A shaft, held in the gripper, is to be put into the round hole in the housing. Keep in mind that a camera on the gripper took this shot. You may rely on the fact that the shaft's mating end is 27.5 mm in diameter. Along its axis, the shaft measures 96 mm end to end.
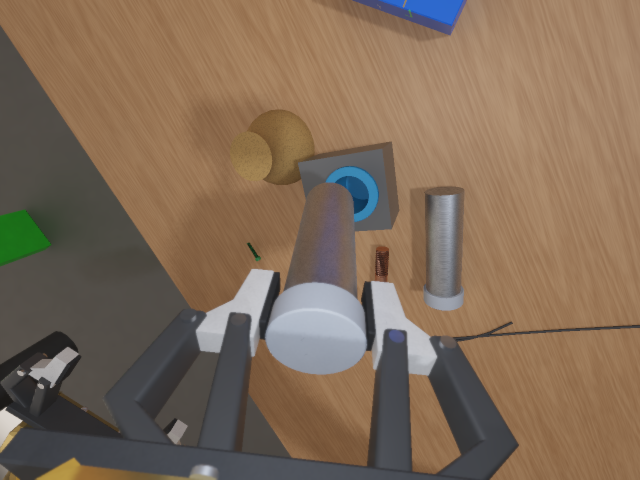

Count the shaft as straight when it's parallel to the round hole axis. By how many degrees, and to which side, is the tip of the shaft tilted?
16° to the left

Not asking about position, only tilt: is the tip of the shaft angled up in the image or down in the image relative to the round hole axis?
up

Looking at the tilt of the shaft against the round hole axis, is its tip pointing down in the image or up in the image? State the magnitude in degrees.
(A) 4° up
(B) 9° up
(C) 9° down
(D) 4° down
B
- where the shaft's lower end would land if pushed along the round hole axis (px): (351, 185)
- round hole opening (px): (349, 195)
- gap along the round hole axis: 48 mm
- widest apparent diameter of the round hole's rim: 39 px
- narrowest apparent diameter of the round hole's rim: 37 px
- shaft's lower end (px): (329, 204)
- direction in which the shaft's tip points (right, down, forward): [0.07, -0.56, 0.83]

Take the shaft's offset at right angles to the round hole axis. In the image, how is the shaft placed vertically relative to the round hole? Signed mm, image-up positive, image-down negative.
+8 mm

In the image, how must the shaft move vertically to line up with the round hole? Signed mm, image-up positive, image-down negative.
-8 mm
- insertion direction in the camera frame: [0.35, -0.39, 0.85]
